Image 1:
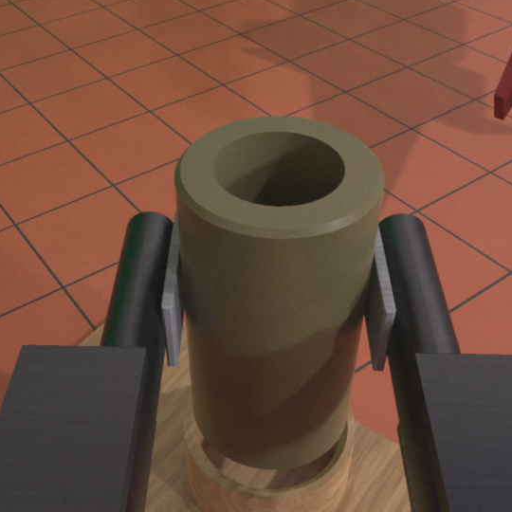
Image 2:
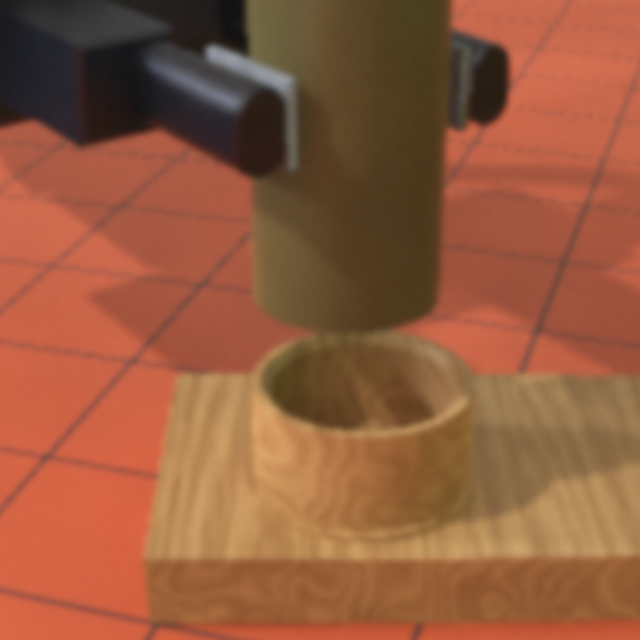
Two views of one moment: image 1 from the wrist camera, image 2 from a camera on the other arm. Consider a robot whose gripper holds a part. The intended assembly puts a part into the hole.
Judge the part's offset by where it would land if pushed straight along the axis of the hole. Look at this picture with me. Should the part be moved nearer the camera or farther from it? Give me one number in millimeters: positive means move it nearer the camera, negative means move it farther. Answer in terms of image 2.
+5 mm
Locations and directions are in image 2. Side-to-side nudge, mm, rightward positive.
4 mm
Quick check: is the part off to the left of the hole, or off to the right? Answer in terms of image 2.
It's off to the left.
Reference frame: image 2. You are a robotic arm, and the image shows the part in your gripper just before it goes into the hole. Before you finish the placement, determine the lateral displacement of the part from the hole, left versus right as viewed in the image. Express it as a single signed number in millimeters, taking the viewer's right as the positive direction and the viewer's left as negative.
-4 mm
